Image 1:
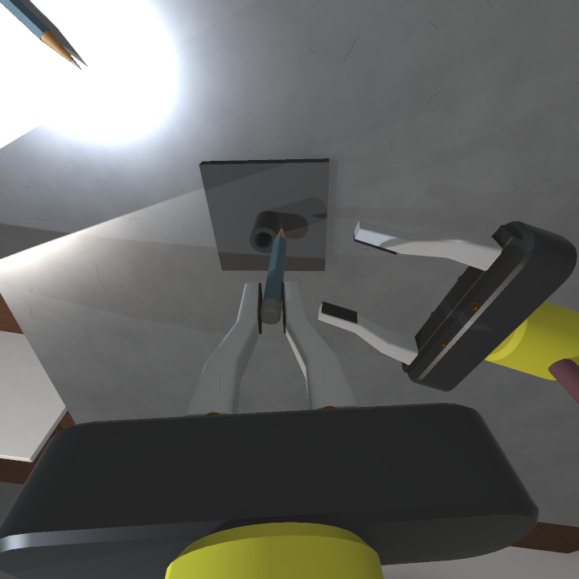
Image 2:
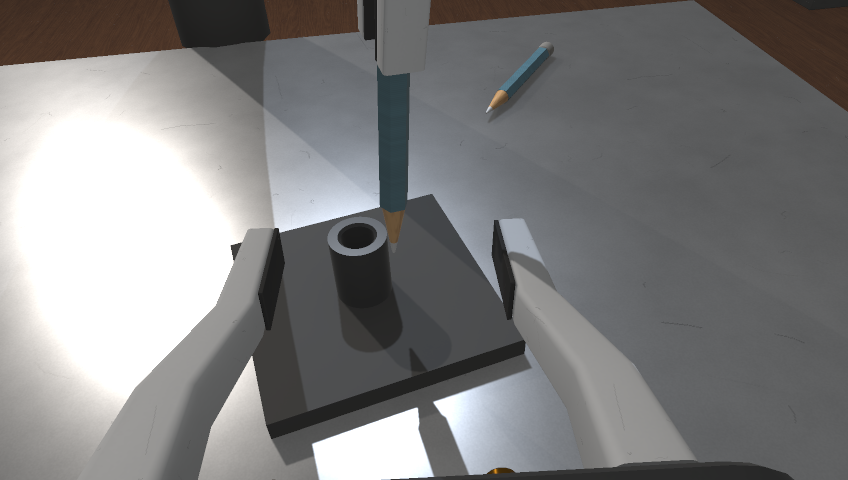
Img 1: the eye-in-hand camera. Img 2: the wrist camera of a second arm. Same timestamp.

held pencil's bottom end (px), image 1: (282, 229)
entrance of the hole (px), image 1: (264, 240)
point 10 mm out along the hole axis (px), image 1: (262, 247)
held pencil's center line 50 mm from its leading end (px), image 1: (277, 263)
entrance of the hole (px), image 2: (357, 235)
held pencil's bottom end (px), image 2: (393, 252)
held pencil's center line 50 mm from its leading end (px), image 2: (393, 135)
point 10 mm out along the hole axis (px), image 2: (354, 215)
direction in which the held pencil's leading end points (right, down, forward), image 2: [-0.03, 0.75, 0.66]
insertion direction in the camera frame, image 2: [0.03, 0.75, 0.66]
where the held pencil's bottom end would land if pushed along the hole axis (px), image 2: (393, 252)
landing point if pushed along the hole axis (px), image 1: (282, 229)
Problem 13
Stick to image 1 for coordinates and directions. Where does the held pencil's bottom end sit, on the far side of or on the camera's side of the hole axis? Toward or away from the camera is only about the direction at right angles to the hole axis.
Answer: camera's side
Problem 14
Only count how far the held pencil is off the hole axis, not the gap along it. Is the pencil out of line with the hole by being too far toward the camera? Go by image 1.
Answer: Yes
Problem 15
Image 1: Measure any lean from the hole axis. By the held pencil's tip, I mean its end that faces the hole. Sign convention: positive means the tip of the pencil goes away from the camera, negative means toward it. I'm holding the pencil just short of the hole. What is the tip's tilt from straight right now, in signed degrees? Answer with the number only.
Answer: 4
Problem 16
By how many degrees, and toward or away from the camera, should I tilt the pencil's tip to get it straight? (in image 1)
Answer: 4 degrees, toward the camera.
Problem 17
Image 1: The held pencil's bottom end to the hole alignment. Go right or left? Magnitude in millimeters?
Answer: left, 11.4 mm
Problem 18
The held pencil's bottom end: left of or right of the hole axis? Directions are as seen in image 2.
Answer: right
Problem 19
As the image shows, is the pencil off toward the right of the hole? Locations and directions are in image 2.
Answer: Yes
